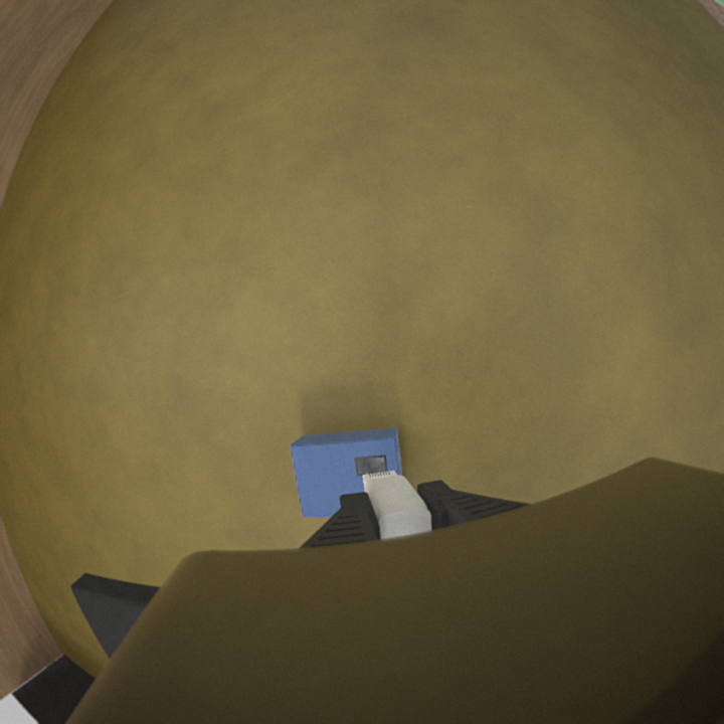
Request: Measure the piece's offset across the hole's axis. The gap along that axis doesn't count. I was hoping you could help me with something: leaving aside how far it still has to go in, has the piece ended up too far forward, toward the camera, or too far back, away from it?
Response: forward
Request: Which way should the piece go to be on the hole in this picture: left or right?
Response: left
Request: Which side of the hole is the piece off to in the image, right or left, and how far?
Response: Right, 5 mm
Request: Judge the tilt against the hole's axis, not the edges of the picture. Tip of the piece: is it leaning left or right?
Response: Left.
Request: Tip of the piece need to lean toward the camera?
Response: Yes
